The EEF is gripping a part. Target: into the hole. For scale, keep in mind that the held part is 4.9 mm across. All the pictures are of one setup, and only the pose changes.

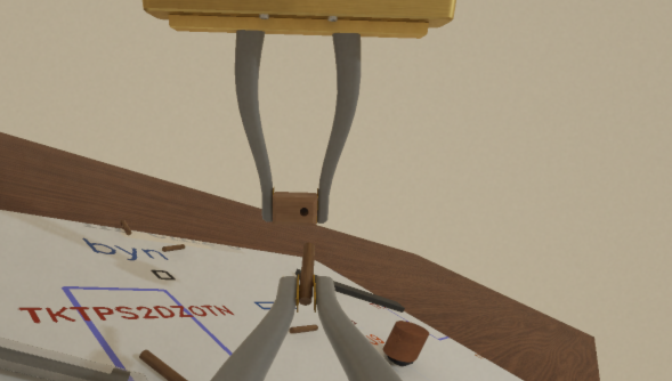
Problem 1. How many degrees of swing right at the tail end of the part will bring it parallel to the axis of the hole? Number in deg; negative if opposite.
+3.0
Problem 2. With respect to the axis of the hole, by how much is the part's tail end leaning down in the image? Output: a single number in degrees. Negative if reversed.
+21.8
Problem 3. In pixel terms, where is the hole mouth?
[304, 211]
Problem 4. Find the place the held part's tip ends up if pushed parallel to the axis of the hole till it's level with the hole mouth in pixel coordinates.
[308, 214]
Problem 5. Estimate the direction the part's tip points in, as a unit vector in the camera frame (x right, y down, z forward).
[0.06, -0.64, 0.77]
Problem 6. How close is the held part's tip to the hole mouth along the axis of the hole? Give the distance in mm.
Unclear when looking along the axis: roughly 57 to 79 mm. A look from the side would help.

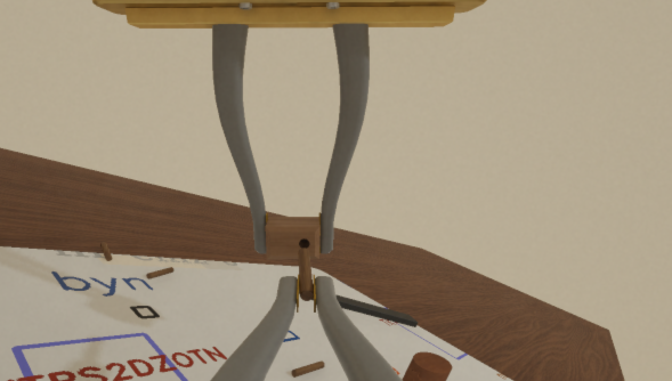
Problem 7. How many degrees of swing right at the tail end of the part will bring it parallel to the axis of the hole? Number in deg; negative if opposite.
-2.6
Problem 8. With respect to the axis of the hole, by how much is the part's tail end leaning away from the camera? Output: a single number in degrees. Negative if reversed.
+10.7
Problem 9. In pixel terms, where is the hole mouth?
[304, 243]
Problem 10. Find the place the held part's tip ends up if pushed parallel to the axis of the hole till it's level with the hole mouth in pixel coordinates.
[304, 237]
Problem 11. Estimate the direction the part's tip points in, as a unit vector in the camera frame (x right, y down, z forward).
[-0.04, -0.50, 0.87]
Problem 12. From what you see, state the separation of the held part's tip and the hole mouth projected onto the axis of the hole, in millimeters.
23.5 mm

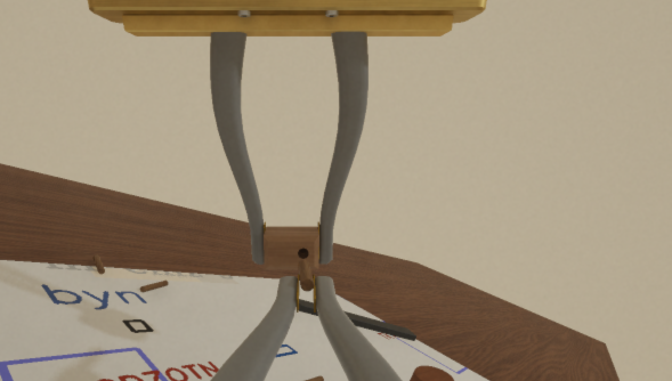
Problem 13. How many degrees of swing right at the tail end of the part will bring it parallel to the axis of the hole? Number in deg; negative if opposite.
-2.0
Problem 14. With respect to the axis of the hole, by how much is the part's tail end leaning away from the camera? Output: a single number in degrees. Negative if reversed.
-4.8
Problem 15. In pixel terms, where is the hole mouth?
[303, 253]
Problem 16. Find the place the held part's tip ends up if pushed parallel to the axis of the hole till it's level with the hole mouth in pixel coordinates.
[303, 253]
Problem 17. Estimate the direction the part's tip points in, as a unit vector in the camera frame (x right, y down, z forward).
[-0.04, -0.20, 0.98]
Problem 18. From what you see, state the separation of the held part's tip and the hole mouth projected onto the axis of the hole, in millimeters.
17.2 mm

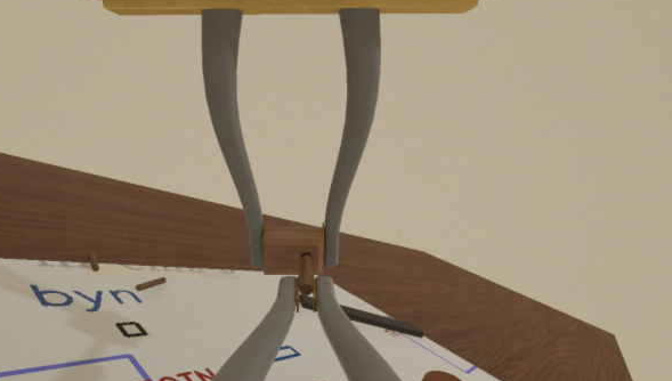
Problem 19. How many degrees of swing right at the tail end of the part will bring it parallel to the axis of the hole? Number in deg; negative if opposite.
0.0
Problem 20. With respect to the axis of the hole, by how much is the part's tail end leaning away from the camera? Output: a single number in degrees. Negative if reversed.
0.0
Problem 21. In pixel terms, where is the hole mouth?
[306, 258]
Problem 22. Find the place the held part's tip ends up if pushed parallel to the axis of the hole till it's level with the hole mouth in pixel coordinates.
[306, 258]
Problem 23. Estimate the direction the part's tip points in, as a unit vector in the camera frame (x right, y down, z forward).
[0.01, -0.32, 0.95]
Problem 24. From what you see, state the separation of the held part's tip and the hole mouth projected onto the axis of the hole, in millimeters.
2.1 mm
